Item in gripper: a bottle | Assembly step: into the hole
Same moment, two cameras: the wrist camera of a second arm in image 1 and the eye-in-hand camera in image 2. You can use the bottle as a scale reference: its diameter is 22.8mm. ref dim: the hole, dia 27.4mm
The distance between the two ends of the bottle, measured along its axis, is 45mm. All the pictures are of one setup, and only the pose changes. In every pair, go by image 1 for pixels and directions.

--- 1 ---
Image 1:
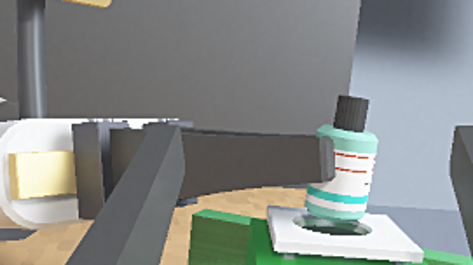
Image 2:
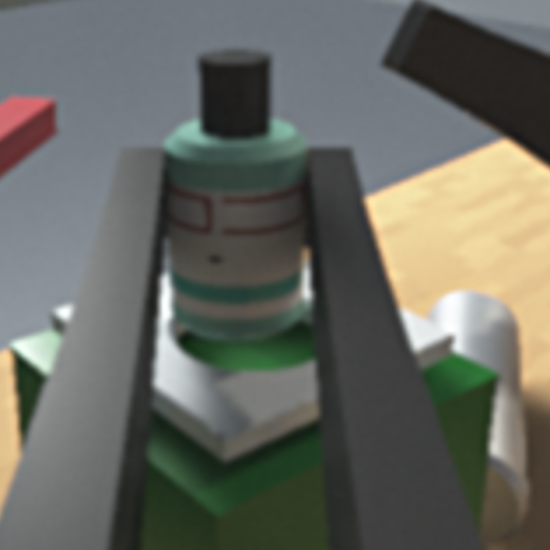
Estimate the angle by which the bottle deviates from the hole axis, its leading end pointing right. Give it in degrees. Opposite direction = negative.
-2.7
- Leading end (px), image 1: (333, 215)
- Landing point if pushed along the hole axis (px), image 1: (332, 222)
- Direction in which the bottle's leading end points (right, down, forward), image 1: [-0.16, 0.97, 0.16]

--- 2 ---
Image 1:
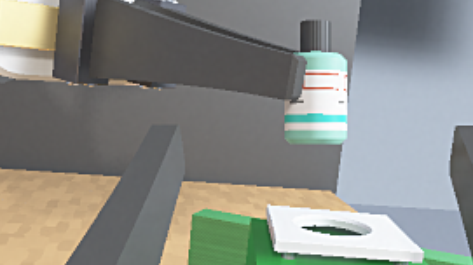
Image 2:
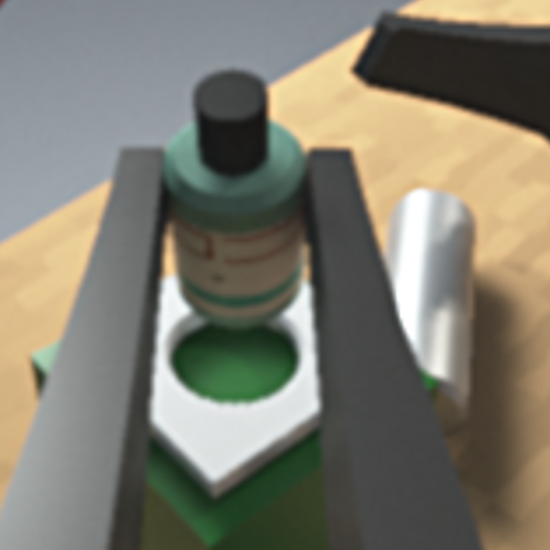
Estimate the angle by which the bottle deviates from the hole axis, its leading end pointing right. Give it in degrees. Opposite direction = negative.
6.9
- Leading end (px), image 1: (315, 143)
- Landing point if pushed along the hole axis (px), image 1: (306, 218)
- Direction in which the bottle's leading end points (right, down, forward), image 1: [0.00, 1.00, 0.04]

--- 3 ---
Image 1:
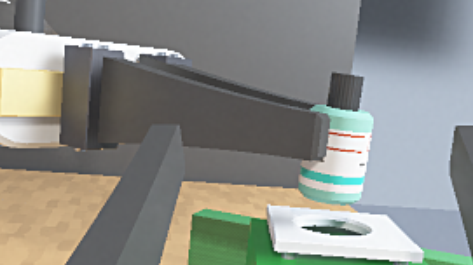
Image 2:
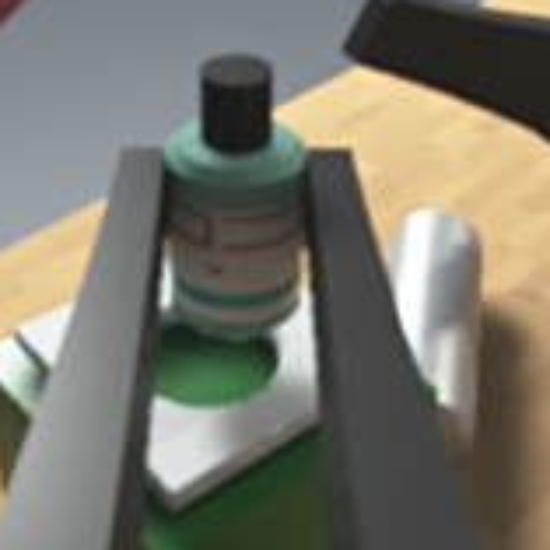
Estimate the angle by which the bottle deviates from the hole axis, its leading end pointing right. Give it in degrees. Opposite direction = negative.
-1.8
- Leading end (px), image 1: (328, 198)
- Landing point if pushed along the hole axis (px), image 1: (324, 227)
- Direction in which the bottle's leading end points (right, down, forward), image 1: [-0.15, 0.97, 0.17]

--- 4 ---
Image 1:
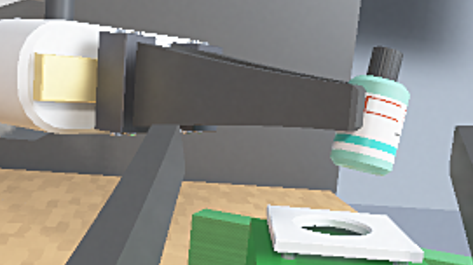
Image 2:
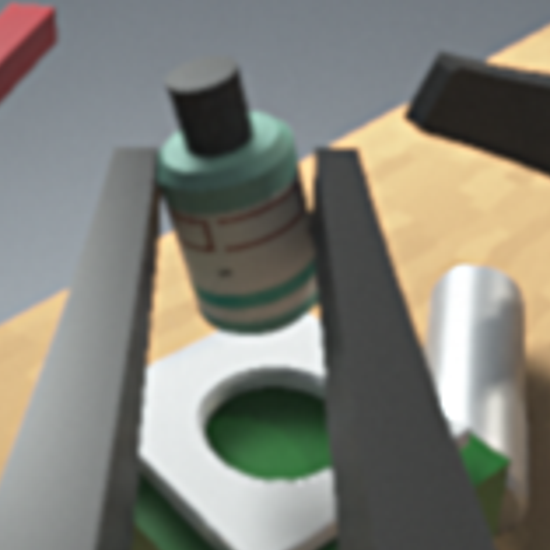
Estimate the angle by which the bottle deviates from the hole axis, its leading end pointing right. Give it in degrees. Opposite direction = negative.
-6.4
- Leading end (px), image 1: (359, 169)
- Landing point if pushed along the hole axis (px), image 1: (351, 227)
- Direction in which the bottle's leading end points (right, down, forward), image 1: [-0.24, 0.97, -0.05]

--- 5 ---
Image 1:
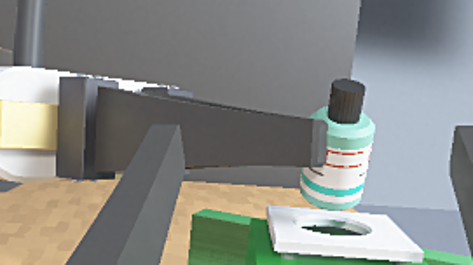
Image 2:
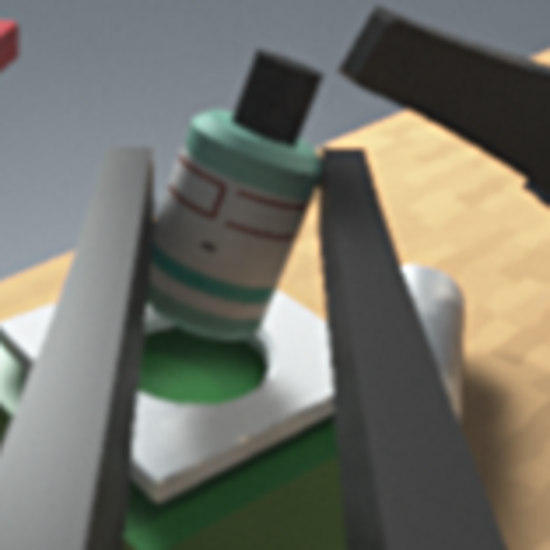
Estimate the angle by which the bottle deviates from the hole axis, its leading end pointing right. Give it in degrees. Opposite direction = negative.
-2.4
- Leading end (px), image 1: (329, 196)
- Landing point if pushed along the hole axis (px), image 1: (326, 223)
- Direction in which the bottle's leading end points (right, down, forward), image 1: [-0.13, 0.86, 0.50]

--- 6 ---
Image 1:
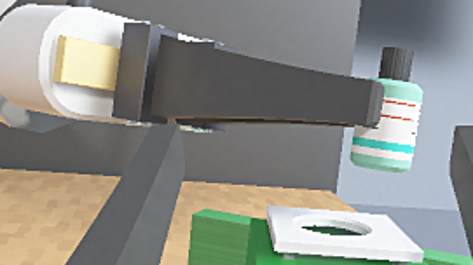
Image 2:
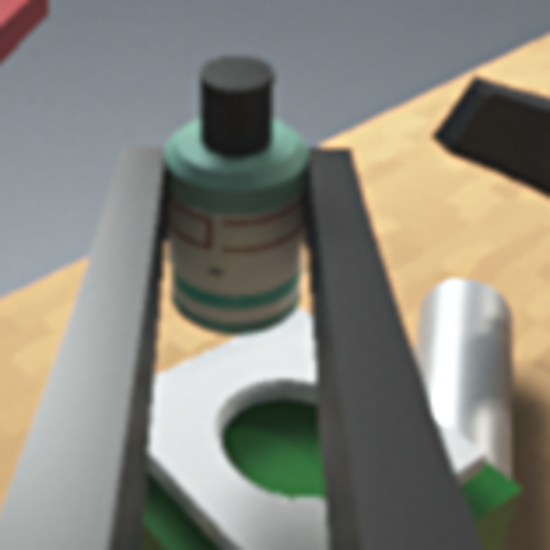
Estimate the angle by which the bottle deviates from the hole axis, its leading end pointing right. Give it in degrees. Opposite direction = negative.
-1.6
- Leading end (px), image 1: (378, 168)
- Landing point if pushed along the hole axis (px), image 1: (371, 225)
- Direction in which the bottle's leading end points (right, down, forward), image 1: [-0.15, 0.99, 0.07]
